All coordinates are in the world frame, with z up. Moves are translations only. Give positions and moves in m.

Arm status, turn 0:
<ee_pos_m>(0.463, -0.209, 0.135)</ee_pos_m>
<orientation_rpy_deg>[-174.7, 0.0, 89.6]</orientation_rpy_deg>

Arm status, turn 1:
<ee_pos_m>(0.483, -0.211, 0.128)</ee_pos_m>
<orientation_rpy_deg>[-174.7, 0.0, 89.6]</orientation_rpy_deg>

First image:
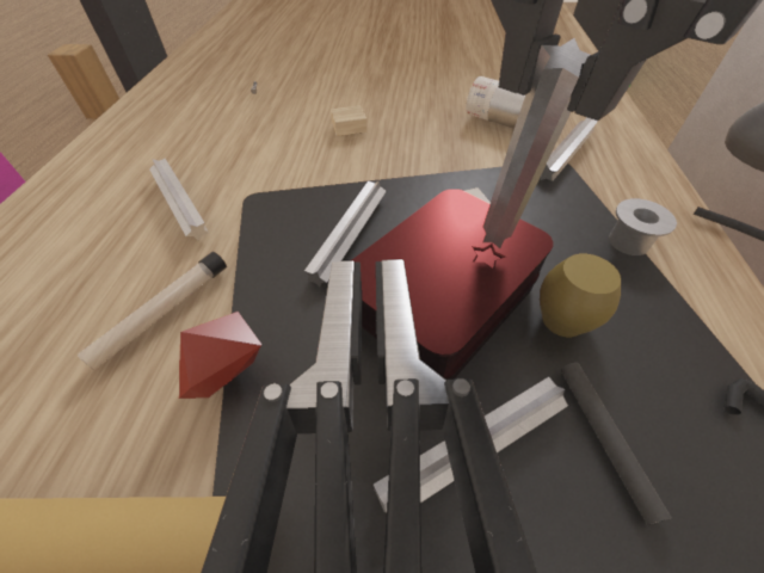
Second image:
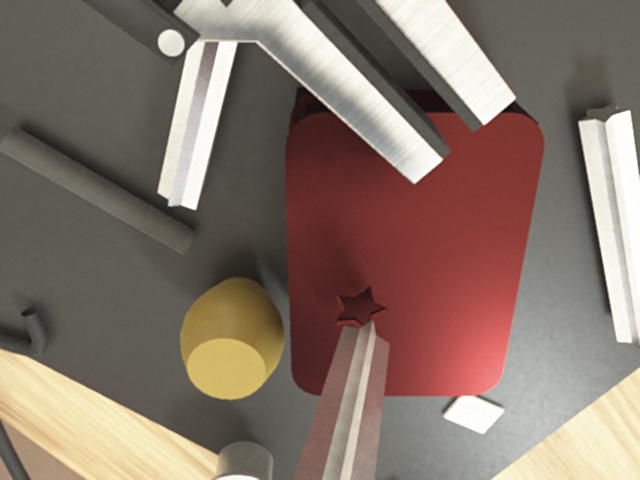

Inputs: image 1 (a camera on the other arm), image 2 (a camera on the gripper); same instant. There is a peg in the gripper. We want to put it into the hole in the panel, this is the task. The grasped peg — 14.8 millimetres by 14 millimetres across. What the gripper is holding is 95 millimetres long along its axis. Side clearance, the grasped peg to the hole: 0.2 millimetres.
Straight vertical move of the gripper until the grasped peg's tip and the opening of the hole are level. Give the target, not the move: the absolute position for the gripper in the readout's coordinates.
(0.483, -0.211, 0.119)
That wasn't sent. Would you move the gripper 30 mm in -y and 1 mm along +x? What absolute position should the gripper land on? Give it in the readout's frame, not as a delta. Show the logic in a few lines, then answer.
Now at (0.483, -0.211, 0.128)
Move by (0.001, -0.030, 0.000)
x: 0.483 + 0.001 = 0.484
y: -0.211 - 0.030 = -0.241
z: 0.128 + 0.000 = 0.128
So: (0.484, -0.241, 0.128)
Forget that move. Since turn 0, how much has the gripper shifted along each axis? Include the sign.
(0.020, -0.002, -0.007)
